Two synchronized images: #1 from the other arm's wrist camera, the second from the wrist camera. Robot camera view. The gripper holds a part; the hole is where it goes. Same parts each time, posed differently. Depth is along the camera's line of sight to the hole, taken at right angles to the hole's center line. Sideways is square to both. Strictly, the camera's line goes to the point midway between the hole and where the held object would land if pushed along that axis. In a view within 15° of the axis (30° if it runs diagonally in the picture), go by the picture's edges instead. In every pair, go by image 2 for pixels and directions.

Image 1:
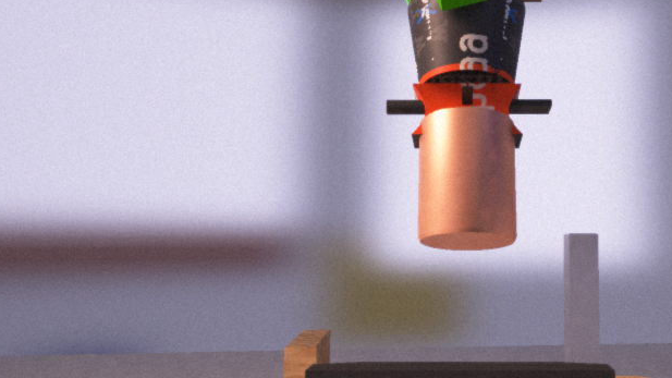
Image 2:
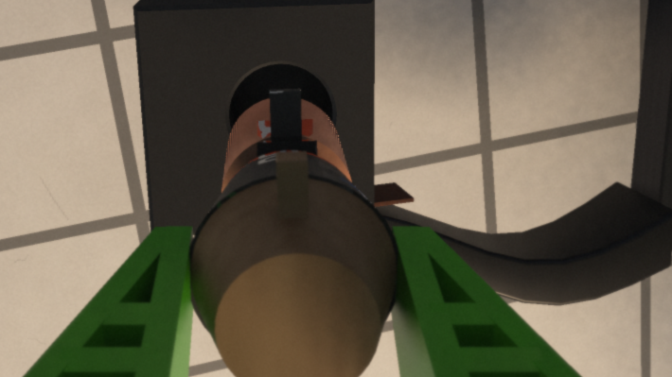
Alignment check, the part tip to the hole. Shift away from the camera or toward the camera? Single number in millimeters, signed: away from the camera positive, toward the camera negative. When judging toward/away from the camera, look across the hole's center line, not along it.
0.0

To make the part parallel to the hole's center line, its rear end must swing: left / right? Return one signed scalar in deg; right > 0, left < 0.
0

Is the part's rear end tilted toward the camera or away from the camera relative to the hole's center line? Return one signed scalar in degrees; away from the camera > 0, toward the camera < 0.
0

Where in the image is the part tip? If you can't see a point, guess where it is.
(283, 149)

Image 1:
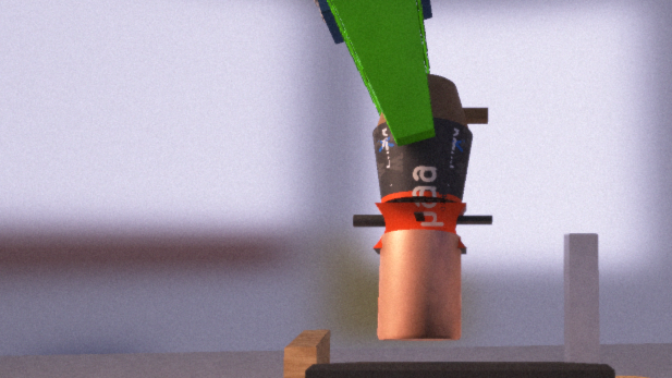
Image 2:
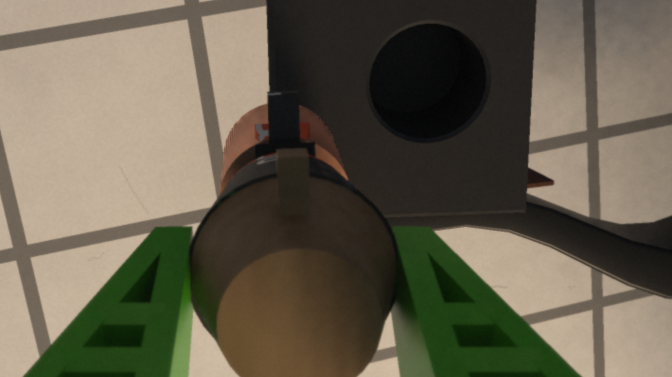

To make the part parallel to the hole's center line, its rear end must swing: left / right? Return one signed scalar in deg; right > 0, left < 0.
0

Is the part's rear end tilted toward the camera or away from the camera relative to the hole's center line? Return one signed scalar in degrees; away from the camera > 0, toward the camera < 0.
0

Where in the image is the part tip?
(279, 155)

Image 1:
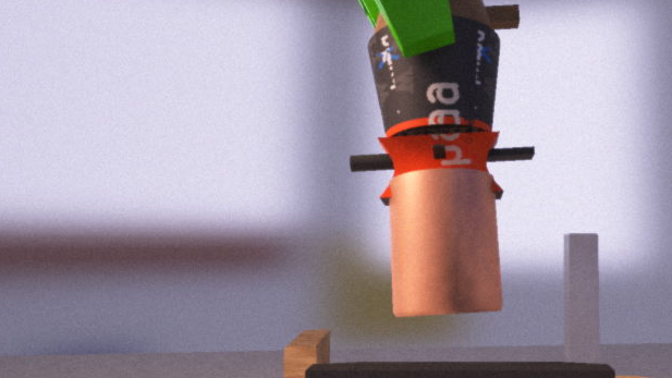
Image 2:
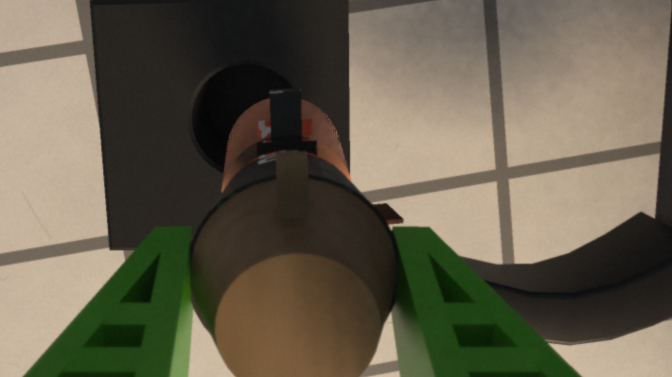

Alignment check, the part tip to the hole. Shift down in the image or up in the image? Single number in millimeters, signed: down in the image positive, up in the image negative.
-3.0

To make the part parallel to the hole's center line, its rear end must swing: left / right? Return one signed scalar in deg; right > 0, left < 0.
-4

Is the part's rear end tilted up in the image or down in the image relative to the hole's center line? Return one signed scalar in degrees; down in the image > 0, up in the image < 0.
3

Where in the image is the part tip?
(283, 149)
